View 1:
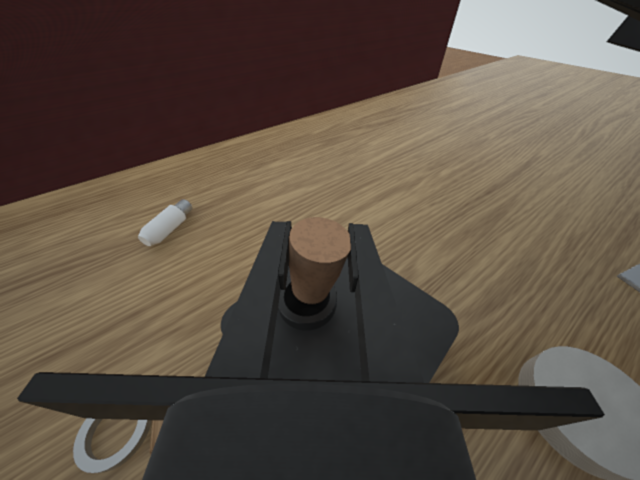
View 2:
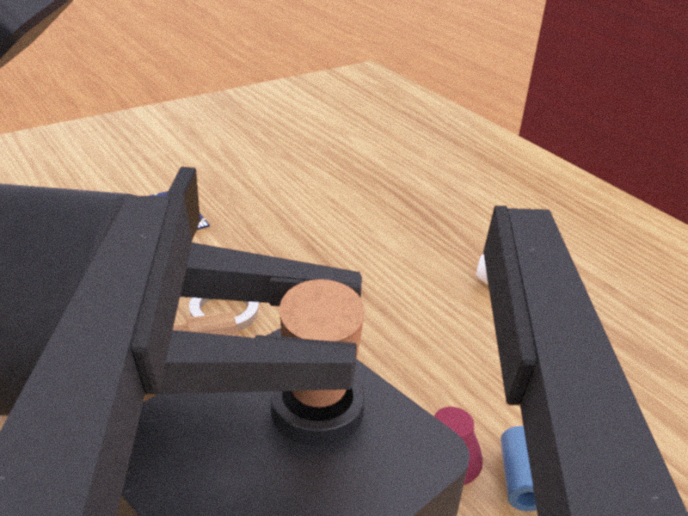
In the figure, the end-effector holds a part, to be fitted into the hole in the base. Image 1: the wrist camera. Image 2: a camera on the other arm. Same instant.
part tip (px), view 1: (310, 287)
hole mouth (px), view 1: (306, 294)
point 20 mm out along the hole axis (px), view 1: (305, 271)
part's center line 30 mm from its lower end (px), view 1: (319, 245)
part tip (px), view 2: (318, 383)
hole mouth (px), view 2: (317, 394)
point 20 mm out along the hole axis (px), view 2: (319, 348)
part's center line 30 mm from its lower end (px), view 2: (321, 320)
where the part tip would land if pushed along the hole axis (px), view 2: (317, 398)
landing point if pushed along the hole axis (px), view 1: (311, 294)
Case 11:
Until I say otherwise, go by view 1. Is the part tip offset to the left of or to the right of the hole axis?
right
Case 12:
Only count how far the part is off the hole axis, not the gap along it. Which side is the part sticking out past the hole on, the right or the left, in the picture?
right
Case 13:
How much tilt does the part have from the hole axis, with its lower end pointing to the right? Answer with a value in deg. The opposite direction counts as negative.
-8
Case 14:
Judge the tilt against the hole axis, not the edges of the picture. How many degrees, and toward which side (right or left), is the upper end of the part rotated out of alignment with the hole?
8° to the right
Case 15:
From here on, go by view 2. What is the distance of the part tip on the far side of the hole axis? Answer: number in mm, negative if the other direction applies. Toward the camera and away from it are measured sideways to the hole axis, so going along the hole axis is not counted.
-2
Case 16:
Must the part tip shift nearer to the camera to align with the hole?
no
